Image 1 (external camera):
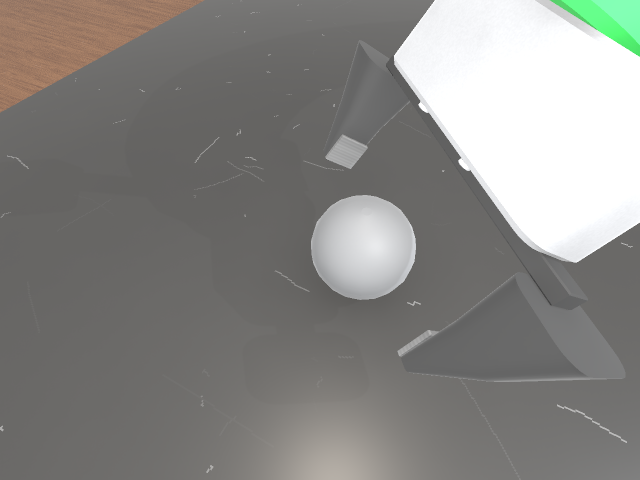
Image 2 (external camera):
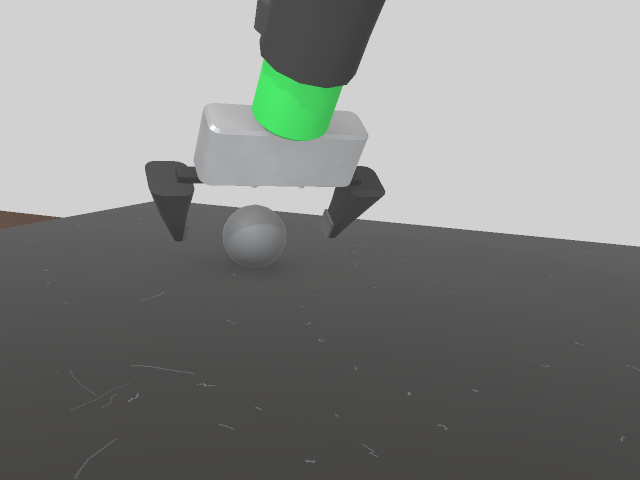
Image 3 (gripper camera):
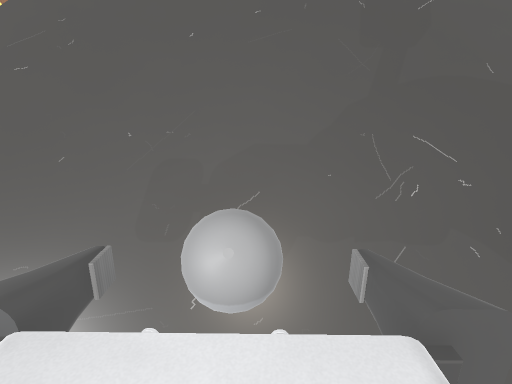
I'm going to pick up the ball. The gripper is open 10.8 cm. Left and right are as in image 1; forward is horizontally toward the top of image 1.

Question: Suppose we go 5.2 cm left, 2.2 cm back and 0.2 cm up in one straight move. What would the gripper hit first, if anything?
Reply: Nothing
